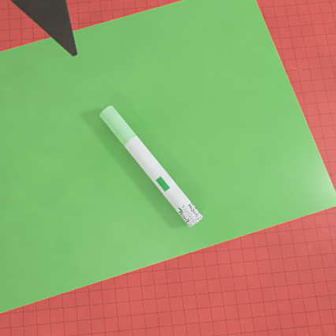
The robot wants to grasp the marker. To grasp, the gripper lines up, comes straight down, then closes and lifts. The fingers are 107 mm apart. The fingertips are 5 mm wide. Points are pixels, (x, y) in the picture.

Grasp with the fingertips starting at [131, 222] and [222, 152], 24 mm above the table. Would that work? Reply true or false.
false
